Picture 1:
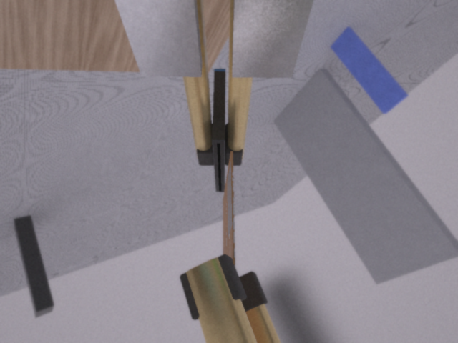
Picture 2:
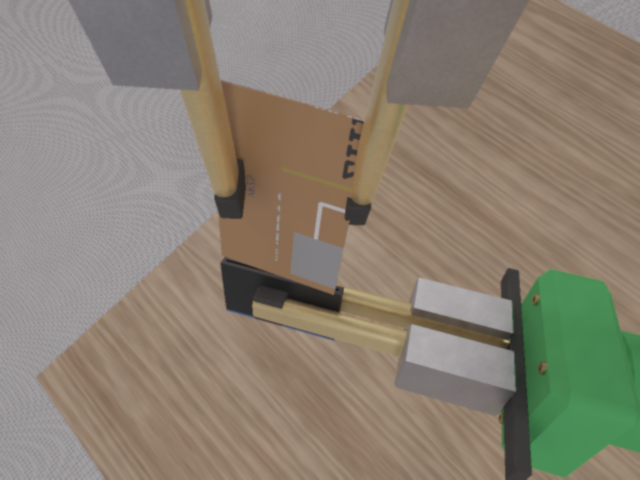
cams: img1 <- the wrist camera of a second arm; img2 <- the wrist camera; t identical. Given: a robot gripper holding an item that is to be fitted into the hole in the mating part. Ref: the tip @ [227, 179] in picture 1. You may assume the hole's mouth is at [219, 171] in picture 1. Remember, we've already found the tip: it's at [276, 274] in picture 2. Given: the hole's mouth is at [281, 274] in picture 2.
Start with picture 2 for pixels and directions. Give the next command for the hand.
Turn the item 3.7° counterclockwise, as seen from its rear end. Move the item 2 mm right and 3 mm away from the camera. Then slide it straight in.
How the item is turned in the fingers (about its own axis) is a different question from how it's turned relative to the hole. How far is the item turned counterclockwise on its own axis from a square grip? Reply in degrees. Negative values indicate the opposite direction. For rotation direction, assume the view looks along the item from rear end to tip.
-19.2
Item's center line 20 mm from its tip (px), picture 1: [227, 220]
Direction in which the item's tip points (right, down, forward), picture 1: [-0.01, -0.89, 0.46]
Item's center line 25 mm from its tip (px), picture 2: [278, 235]
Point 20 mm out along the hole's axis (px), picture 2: [281, 244]
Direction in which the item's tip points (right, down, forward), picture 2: [-0.10, 0.70, 0.71]
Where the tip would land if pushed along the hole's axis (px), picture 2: [276, 280]
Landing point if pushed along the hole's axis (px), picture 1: [227, 171]
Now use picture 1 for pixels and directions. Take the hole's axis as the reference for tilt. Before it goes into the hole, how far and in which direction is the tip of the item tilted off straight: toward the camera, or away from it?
2.4° away from the camera
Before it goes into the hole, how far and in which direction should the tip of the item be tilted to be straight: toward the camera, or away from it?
2.4° toward the camera
